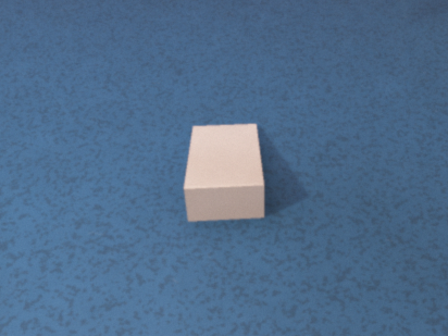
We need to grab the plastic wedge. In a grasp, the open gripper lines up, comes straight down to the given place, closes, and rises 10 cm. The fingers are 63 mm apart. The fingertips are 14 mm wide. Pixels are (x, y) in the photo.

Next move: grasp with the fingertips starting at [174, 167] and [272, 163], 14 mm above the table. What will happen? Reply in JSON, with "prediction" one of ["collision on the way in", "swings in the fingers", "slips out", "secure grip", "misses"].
{"prediction": "secure grip"}
